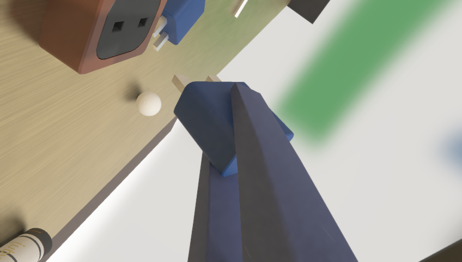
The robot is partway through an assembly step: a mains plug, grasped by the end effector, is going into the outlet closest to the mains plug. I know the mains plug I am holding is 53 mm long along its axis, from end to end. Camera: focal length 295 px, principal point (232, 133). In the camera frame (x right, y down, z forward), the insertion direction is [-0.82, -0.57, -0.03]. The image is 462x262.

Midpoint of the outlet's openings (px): (131, 24)
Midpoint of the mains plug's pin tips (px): (194, 77)
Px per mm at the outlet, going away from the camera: 0.9
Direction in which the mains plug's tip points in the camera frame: [-0.59, -0.70, 0.40]
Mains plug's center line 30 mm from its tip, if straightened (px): (243, 111)
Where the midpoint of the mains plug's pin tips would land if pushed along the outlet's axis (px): (129, 31)
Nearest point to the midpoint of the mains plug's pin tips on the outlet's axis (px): (198, 71)
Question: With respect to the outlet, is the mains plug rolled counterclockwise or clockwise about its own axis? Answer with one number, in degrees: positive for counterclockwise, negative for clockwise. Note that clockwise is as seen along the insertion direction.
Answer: 3
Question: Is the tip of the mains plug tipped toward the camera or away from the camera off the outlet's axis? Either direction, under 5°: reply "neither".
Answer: Away
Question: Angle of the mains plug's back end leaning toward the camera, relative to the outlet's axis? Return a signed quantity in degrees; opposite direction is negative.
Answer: 27
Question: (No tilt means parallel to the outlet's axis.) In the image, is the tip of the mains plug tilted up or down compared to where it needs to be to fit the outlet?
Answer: up
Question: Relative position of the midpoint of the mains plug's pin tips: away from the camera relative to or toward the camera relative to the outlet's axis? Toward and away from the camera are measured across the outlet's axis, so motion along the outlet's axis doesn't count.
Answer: Away
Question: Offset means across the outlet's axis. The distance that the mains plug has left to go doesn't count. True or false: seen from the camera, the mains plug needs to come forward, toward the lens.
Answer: True
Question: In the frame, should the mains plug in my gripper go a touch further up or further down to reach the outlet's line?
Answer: up
